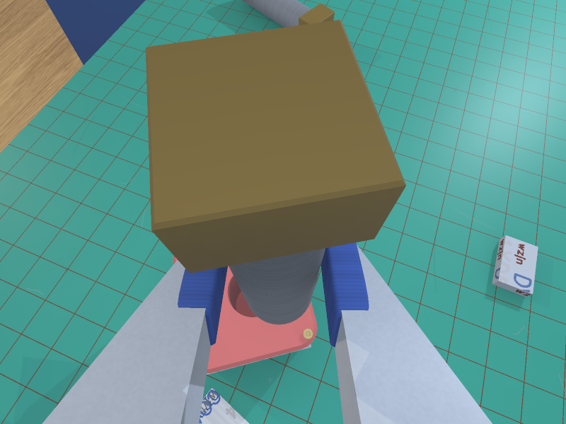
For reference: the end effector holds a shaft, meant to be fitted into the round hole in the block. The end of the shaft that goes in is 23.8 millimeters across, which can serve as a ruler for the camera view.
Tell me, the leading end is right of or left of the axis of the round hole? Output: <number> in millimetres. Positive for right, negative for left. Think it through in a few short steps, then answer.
Leading end at (279, 291), round hole at (253, 290)
Gap along the axis ≈ 37.5 mm
Pushed straight in, it lands at (276, 305)
Its miss has a component of 23.9 px right
Scale that way ≈ 2.16 px/mm
Offset = 23.9 / 2.16 = 11.1 mm
Final answer: 11.1
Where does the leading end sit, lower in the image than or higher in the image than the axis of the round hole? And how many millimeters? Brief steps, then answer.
Leading end at (279, 291), round hole at (253, 290)
Gap along the axis ≈ 37.5 mm
Pushed straight in, it lands at (276, 305)
Its miss has a component of 14.7 px down in the image
Scale that way ≈ 2.19 px/mm
Offset = 14.7 / 2.19 = 6.7 mm
Final answer: lower, 6.7 mm
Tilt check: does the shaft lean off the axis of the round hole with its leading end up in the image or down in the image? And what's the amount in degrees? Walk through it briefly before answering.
Leading end at (279, 291)
50 mm back along its center line: (274, 242)
If it were straight, that would be at (285, 254)
The difference has a component of 12.1 px up in the image
At about 4.09 px/mm, that's 12.1 / 4.09 = 3.0 mm
Its back end leans asin(3.0 / 50) = 3° that way, so its leading end points down in the image
Final answer: down, 3°
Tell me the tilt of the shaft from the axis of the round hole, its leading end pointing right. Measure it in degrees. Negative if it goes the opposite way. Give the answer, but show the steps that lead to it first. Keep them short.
Leading end at (279, 291)
50 mm back along its center line: (274, 242)
If it were straight, that would be at (285, 254)
The difference has a component of 10.7 px left
At about 4.25 px/mm, that's 10.7 / 4.25 = 2.5 mm
Its back end leans asin(2.5 / 50) = 3° that way, so its leading end points right
Final answer: 3
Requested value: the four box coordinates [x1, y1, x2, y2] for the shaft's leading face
[252, 265, 306, 319]
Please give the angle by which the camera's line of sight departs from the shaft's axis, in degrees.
13°
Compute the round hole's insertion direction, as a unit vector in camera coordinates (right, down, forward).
[-0.04, 0.38, 0.92]
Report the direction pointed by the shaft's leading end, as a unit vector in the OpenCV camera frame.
[0.01, 0.43, 0.90]
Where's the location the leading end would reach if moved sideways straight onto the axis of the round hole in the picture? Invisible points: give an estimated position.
(249, 272)
